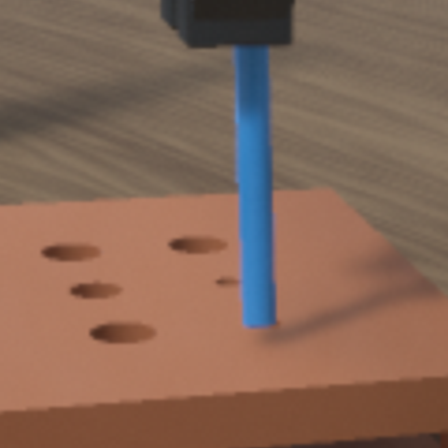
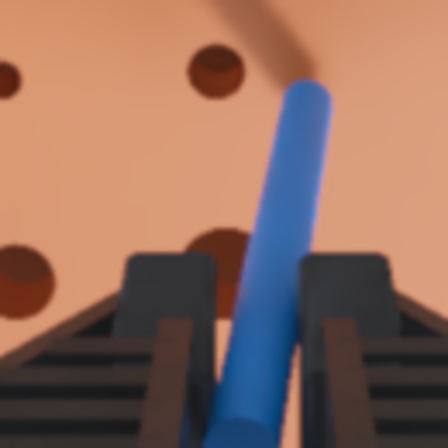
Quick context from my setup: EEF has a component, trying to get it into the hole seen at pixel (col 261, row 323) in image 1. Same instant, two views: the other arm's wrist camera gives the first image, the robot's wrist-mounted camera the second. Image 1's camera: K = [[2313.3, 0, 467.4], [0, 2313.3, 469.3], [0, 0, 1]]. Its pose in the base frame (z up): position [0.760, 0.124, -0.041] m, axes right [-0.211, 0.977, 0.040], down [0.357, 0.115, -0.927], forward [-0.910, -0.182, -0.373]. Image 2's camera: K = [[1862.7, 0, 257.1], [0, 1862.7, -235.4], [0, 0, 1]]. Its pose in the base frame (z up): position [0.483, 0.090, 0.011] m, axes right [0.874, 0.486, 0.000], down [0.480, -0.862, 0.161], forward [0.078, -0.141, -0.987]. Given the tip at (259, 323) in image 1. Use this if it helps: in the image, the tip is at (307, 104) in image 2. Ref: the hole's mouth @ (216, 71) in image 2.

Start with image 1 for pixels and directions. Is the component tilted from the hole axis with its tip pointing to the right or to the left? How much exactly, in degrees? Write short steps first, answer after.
Tip at (259, 323)
30 mm back along its center line: (251, 67)
If it were straight, that would be at (261, 71)
The difference has a component of 9.3 px to the left
At about 8.83 px/mm, that's 9.3 / 8.83 = 1.1 mm
Its tail end leans asin(1.1 / 30) = 2° that way, so its tip points to the right
So: Right, 2 degrees

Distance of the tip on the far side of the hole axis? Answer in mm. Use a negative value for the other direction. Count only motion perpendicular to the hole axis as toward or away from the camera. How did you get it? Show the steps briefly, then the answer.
Image 1: tip at (259, 323), hole at (261, 323)
Image 2: tip at (307, 104), hole at (216, 71)
Let g be the gap along the axis, d the offset away from image 1's camera, and s the offset to the right in image 1
s ≈ -0.3 mm
In image 1 it looks 0.0 mm out along the axis: 0.95 g + 0.32 d = 0.0
In image 2 it looks 7.3 mm across the axis (right is positive): -0.99 d + 0.15 s = 7.3
Solving: g = 2.5 mm, d = -7.4 mm
So: -7.4

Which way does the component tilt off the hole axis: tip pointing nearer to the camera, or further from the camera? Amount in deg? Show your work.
If it were straight, the component would be seen about 72° from end-on
It's seen about 77° from end-on
Its tail end leans 77 - 72 = 5° further from the camera, so its tip points nearer to the camera
So: Nearer, 5 degrees

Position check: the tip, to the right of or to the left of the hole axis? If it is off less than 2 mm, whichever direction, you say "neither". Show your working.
Tip at (259, 323), hole at (261, 323)
Gap along the axis ≈ 2.5 mm
Pushed straight in, it lands at (259, 342)
Its miss has a component of 2.1 px to the left
Scale that way ≈ 8.37 px/mm
Offset = 2.1 / 8.37 = 0.3 mm
So: neither
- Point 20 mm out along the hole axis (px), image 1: (262, 162)
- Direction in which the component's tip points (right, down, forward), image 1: [0.00, 0.96, 0.29]
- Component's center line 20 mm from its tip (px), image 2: (287, 209)
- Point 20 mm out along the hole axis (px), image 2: (209, 166)
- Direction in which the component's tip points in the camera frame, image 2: [0.09, -0.18, 0.98]
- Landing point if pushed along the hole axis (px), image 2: (306, 93)

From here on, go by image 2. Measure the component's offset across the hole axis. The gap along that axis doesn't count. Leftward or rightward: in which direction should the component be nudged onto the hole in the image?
Leftward

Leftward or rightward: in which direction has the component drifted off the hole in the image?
Rightward
